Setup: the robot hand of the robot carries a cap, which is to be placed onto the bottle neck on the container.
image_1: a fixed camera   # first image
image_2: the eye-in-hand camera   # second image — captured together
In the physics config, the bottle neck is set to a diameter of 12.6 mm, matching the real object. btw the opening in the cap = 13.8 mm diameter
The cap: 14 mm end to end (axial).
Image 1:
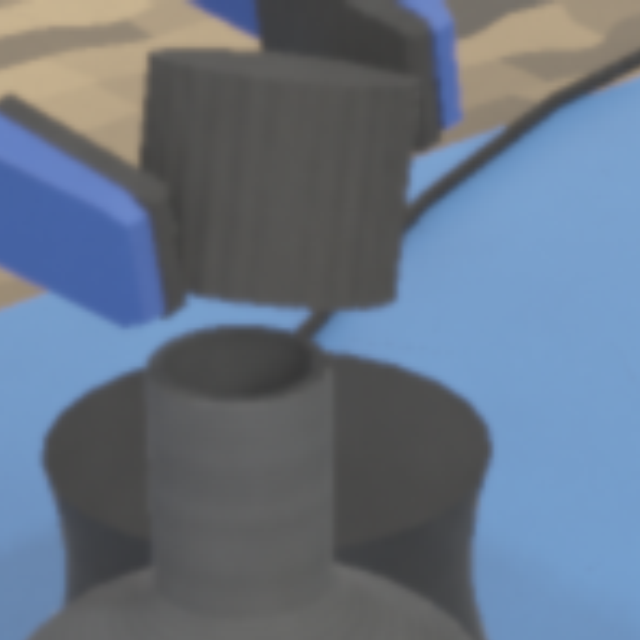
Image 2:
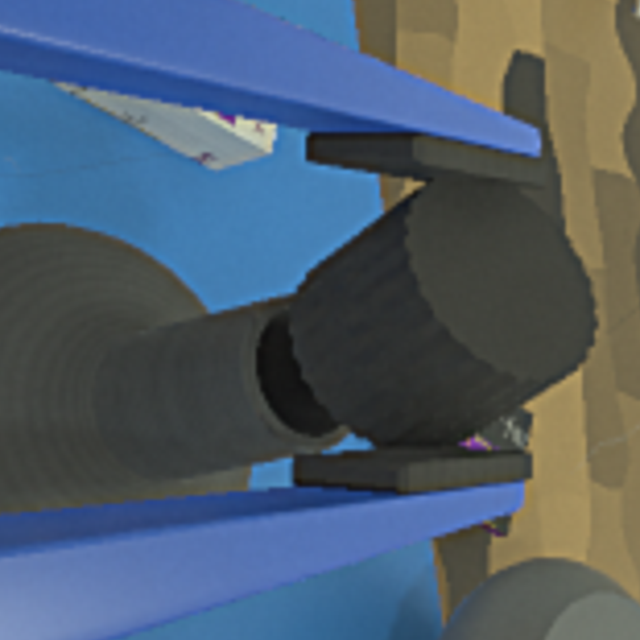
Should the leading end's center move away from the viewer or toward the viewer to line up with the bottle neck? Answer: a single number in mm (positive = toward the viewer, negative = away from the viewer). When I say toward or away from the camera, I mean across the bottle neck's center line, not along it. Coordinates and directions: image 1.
-1.7
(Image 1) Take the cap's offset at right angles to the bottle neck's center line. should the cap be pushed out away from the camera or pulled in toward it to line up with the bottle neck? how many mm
pushed out away from the camera, 1.7 mm
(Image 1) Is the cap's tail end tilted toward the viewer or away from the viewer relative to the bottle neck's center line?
away
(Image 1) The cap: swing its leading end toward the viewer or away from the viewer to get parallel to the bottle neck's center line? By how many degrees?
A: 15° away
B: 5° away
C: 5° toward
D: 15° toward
A
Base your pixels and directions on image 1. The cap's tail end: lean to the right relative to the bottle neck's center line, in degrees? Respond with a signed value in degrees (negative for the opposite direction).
+7
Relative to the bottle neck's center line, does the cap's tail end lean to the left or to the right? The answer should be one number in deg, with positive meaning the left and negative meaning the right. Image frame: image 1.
-7
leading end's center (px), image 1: (262, 285)
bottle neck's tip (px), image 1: (238, 362)
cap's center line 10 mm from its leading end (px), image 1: (278, 129)
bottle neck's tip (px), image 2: (308, 371)
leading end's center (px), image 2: (390, 354)
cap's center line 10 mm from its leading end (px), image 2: (472, 298)
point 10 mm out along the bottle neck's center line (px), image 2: (407, 348)
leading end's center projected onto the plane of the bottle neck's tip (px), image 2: (330, 368)
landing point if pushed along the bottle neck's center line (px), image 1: (264, 372)
